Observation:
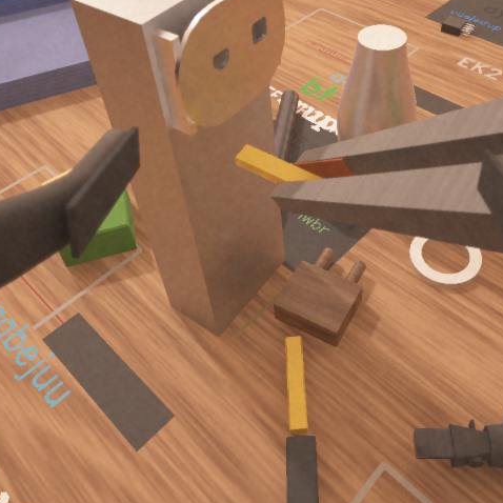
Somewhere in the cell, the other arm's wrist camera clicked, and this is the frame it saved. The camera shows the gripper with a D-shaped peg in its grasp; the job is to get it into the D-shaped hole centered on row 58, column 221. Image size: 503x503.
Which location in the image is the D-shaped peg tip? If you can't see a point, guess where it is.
[242, 154]
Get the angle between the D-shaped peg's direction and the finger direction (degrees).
36°
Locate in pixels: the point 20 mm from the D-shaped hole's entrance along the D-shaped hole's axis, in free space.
[271, 77]
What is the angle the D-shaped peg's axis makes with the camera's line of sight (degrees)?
59°
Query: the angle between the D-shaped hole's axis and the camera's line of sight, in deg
53°
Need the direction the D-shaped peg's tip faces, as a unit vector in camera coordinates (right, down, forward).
[-0.83, -0.36, 0.43]
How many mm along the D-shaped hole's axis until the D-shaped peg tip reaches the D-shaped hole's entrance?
10.7 mm
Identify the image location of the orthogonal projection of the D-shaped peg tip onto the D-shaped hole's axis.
[247, 68]
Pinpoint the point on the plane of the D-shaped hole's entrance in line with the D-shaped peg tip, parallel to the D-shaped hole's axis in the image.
[218, 143]
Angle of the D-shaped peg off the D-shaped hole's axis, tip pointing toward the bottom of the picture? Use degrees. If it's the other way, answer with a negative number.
0
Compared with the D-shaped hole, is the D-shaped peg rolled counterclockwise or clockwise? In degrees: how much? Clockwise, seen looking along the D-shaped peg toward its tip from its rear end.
Counterclockwise, 11°
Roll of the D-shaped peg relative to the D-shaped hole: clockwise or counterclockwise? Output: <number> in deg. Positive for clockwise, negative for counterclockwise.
-11
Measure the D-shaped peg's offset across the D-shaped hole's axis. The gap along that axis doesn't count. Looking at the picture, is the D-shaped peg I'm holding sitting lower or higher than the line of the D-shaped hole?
lower
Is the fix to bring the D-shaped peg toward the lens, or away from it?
Toward the lens, 16.7 mm.
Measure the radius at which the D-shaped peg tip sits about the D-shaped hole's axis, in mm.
31.3 mm
